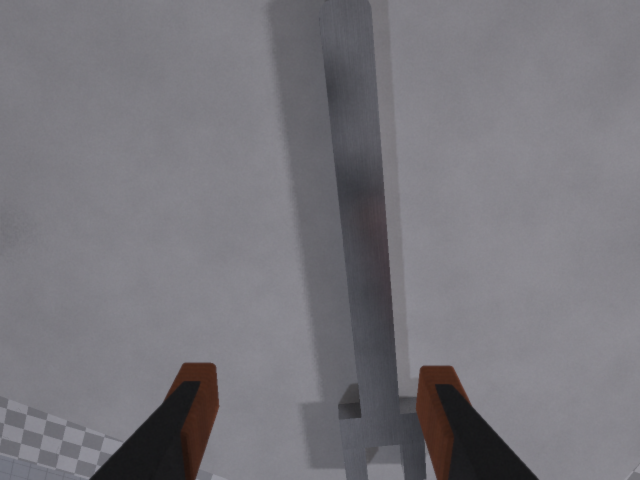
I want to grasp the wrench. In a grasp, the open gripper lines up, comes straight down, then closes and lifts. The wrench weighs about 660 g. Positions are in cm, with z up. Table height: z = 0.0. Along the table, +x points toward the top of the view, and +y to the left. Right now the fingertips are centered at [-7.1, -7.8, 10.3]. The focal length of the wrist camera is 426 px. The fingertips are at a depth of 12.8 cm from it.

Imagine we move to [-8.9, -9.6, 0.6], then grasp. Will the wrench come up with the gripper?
Yes.
